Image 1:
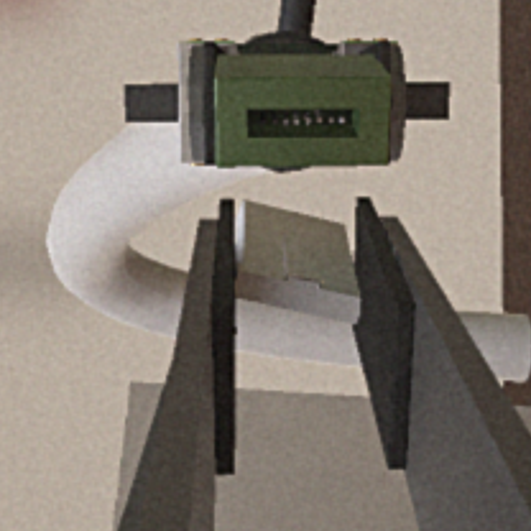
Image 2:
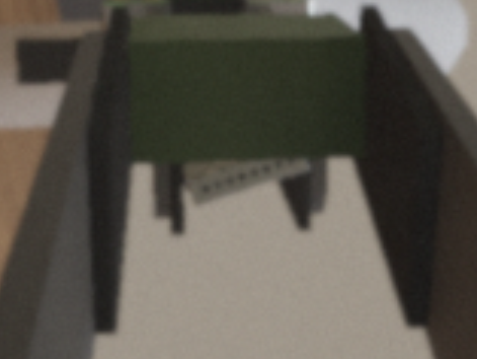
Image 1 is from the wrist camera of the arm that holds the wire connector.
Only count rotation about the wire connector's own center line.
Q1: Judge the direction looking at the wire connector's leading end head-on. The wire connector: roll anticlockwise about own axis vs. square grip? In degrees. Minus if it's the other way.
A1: 16
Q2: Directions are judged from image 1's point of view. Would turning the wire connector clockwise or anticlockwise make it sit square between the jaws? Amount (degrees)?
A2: anticlockwise, 16°
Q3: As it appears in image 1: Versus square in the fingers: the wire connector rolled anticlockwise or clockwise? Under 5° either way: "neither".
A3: clockwise
